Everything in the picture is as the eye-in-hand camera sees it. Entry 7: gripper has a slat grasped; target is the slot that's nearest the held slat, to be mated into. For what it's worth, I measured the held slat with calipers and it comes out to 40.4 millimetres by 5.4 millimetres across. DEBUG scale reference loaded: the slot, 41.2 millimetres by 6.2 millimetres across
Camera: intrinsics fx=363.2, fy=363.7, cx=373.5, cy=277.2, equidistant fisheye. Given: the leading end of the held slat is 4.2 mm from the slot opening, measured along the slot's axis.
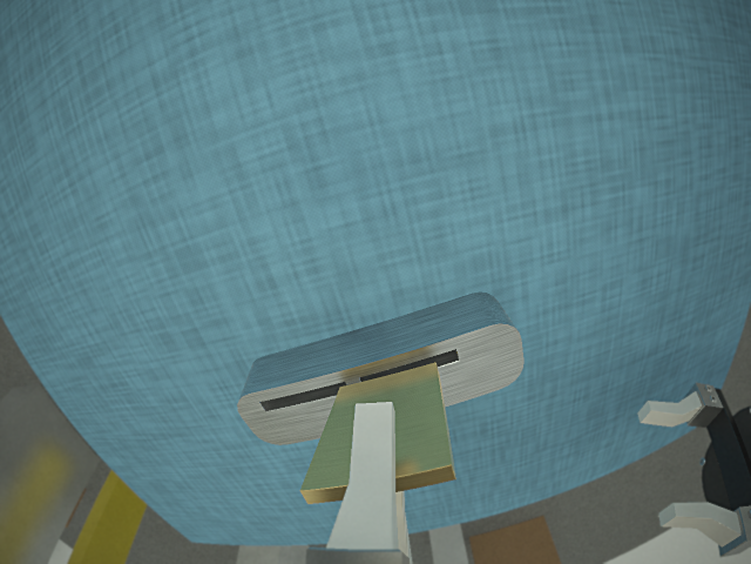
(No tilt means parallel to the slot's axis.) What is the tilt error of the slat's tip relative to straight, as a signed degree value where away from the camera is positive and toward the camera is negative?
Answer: +15°
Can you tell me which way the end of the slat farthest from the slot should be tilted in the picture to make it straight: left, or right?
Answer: Right
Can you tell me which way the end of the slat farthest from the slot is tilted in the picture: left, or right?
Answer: Left
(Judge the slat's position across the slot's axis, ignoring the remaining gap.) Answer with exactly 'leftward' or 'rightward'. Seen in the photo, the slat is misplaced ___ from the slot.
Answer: leftward
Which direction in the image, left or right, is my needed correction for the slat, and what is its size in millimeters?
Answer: Right, 8.9 mm
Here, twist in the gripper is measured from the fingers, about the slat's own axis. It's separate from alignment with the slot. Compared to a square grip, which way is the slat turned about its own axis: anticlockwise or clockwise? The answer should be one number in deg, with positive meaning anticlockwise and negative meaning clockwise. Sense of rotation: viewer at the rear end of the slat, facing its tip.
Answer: 11
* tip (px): (388, 381)
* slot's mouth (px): (409, 369)
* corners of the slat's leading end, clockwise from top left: (340, 386), (435, 362), (439, 373), (344, 397)
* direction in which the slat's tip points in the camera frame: [0.09, -0.19, 0.98]
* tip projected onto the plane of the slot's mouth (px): (388, 374)
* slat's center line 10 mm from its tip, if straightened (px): (390, 398)
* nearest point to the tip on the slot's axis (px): (410, 376)
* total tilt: 16 degrees
